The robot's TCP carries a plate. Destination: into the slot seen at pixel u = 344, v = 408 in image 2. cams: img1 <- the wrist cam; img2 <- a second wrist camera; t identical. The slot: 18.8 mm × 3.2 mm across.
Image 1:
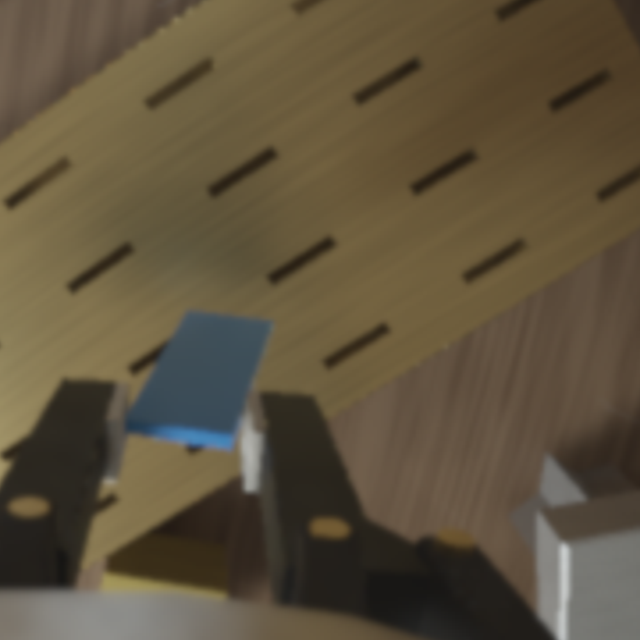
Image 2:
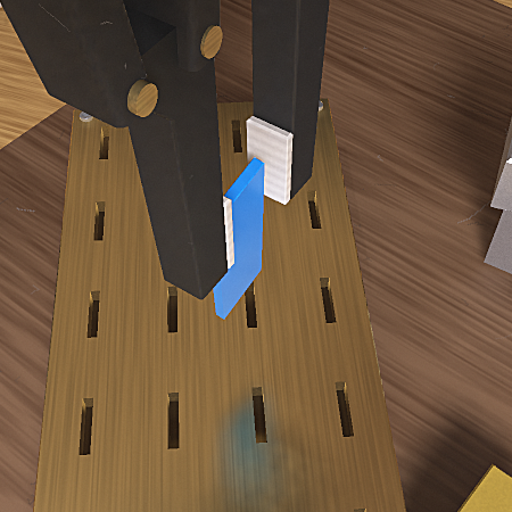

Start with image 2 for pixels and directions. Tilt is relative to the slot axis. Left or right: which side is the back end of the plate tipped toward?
Right
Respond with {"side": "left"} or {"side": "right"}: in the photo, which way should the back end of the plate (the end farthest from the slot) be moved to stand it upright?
{"side": "left"}
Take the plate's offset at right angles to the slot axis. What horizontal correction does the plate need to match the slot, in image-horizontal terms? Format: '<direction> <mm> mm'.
right 32.1 mm
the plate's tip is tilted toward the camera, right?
no
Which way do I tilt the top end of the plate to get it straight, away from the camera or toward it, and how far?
Away from the camera, 14 degrees
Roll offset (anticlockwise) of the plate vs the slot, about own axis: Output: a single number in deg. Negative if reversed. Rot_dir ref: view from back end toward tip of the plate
-38
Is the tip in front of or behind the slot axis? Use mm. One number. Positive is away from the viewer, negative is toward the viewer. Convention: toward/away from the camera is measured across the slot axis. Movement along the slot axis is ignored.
17.1
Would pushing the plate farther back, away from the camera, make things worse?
Yes
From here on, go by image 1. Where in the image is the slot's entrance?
(218, 432)
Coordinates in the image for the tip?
(230, 320)
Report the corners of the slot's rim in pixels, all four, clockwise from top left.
(183, 446), (246, 407), (253, 417), (191, 456)
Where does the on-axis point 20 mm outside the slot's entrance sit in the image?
(220, 461)
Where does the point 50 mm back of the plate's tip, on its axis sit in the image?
(179, 429)
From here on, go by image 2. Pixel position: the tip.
(239, 292)
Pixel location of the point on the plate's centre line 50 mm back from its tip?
(235, 194)
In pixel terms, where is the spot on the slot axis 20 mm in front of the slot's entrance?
(350, 373)
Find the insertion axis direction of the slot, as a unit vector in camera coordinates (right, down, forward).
[-0.01, 0.55, 0.84]
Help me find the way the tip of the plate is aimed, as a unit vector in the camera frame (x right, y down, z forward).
[-0.03, 0.33, 0.94]
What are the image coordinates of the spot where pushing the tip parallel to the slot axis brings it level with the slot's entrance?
(242, 354)
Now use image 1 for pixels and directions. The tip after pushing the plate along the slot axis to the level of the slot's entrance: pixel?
(225, 290)
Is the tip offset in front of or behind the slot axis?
in front
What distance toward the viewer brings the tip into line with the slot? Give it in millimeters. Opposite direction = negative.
-36.0
